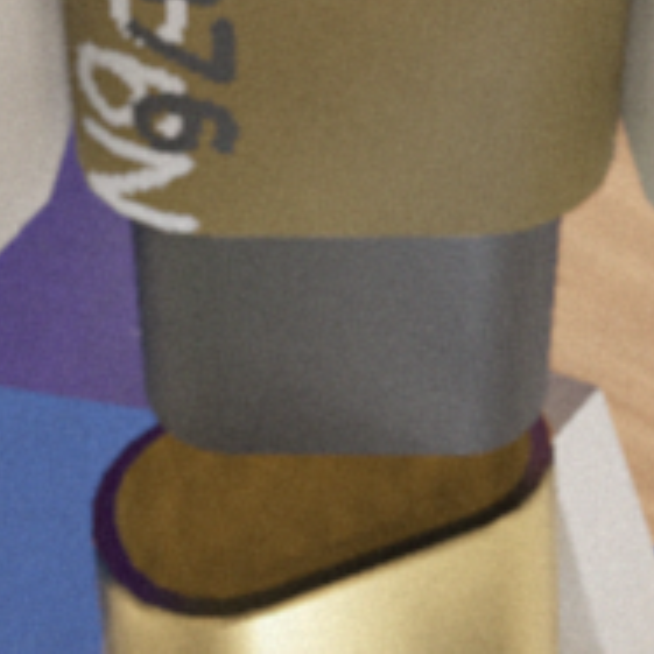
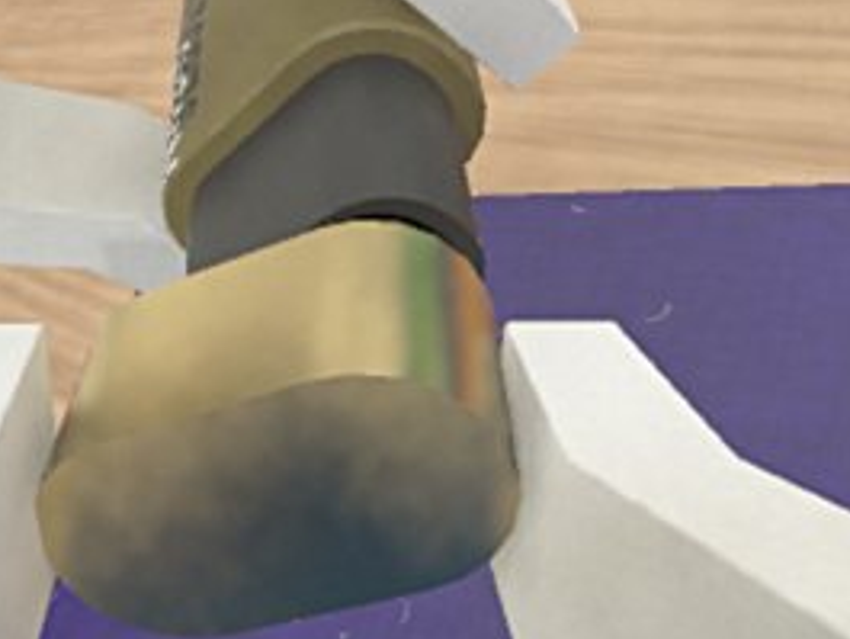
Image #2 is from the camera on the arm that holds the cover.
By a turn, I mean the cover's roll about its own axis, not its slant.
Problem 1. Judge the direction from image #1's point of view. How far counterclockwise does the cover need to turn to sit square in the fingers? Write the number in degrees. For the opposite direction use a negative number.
25
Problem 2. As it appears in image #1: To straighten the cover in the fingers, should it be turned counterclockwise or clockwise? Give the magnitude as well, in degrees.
25° counterclockwise
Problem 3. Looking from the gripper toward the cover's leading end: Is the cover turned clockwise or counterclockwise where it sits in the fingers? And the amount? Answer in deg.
25° counterclockwise
